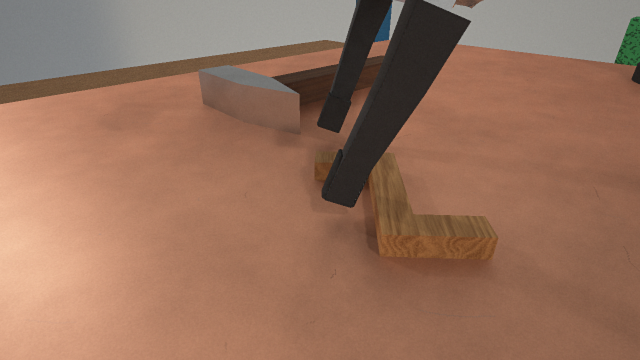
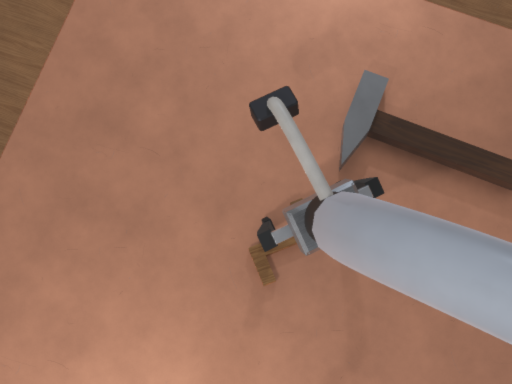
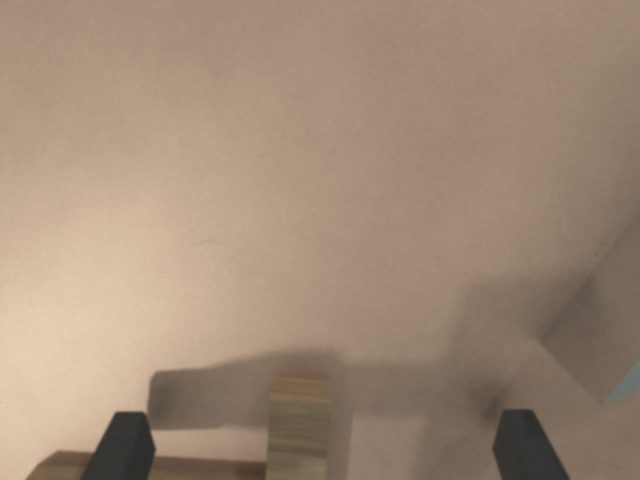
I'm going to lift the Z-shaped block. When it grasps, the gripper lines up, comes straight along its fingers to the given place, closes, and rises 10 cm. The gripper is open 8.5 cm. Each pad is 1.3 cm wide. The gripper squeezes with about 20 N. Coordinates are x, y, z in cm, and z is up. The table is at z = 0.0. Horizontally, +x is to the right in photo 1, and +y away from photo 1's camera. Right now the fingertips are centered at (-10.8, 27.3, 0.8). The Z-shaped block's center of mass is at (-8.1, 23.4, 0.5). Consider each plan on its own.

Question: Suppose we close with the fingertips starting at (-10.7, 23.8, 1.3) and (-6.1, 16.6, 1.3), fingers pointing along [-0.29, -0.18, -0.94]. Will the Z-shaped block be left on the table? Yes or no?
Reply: Yes

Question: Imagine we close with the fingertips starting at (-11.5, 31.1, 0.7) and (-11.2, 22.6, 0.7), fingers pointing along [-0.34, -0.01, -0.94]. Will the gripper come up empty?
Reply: No

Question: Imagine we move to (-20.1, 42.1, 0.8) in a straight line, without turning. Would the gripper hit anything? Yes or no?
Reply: Yes

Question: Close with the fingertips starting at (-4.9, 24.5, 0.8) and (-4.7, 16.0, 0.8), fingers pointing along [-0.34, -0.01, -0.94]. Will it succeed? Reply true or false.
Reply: true

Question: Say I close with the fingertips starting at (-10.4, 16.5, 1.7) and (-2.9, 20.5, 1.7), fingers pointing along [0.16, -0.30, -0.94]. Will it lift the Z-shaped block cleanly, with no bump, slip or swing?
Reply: No.

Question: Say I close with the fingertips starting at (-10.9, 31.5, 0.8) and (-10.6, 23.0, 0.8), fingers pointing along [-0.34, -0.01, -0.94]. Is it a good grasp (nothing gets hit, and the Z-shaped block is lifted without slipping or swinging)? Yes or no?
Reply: Yes

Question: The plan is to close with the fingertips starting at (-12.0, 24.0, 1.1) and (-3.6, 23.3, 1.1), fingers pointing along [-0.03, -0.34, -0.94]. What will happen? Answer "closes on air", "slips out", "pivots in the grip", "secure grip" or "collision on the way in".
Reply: secure grip

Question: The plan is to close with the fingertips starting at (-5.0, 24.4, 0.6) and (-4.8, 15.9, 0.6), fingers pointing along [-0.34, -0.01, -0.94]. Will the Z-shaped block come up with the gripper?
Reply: Yes.

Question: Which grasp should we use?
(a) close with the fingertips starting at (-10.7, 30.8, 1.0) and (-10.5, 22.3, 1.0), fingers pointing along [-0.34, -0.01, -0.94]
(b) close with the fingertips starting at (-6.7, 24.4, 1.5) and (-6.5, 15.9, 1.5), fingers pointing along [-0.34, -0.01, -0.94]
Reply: (a)

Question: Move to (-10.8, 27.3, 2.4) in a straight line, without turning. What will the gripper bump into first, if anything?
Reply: Nothing
